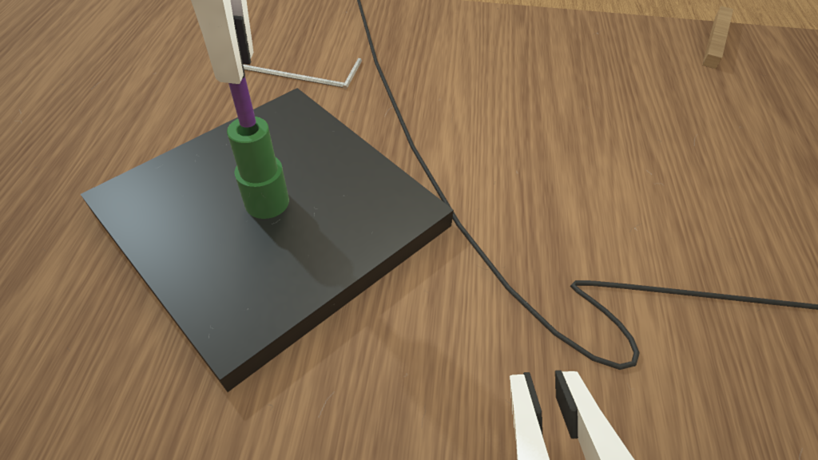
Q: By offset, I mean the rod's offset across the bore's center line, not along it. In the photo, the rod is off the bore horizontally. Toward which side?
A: The right side
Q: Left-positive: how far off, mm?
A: -1 mm
